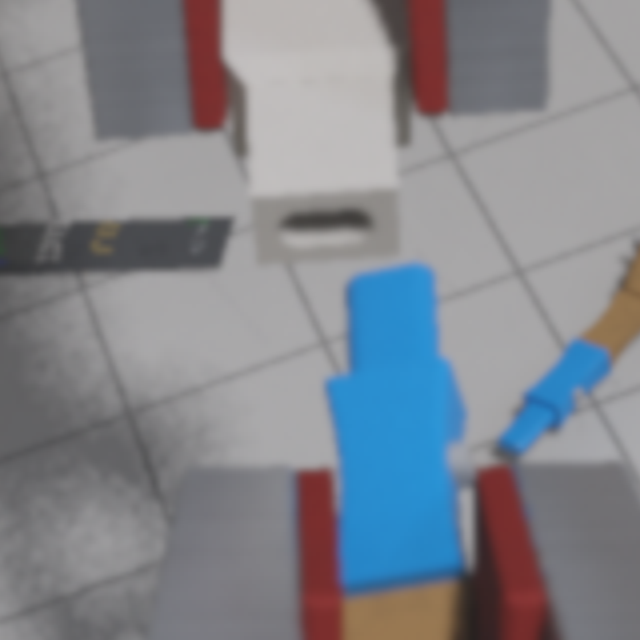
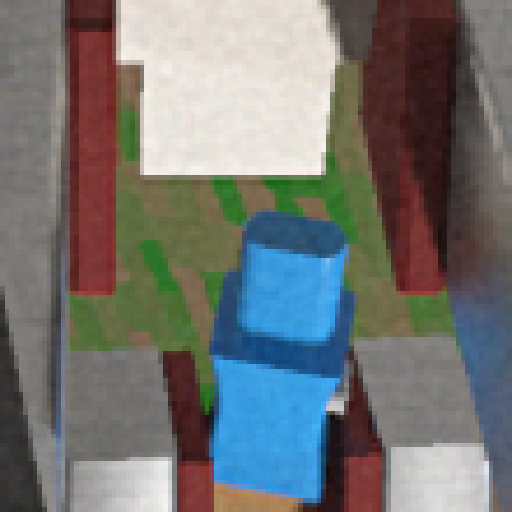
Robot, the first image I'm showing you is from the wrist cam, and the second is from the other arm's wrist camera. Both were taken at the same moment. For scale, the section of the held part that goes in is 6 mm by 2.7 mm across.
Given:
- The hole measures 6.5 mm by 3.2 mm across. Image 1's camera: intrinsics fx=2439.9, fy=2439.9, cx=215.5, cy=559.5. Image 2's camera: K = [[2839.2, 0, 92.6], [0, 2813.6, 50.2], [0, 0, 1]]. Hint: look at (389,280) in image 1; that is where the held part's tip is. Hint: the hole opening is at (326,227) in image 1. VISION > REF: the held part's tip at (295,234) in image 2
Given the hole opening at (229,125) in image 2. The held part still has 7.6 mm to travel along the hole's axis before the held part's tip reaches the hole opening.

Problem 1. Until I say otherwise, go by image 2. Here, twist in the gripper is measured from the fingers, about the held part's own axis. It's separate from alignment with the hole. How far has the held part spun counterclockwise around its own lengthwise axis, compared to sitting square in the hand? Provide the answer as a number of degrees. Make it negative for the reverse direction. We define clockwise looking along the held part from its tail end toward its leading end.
15
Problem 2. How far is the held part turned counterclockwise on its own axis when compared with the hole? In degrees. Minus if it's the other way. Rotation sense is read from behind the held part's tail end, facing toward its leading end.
12
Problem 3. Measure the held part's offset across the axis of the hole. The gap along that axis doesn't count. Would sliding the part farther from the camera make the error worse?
No
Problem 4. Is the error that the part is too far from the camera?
No
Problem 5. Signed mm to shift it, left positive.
4.2 mm
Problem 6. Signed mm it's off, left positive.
-4.2 mm
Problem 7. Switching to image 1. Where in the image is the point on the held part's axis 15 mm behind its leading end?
(398,461)
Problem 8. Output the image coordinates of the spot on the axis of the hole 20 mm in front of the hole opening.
(337,453)
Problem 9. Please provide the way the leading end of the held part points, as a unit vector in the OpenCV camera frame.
[0.01, -0.80, 0.60]
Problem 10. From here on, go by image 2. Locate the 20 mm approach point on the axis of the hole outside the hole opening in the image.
(217,314)
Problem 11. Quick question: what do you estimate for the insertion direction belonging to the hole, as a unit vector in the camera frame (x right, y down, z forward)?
[0.00, -0.60, -0.80]
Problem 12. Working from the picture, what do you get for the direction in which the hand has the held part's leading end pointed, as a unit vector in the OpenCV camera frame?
[0.01, -0.58, -0.81]
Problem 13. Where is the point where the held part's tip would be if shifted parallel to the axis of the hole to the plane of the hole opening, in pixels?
(303,159)
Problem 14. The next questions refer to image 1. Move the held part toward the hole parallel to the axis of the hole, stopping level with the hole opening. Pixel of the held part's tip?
(384,199)
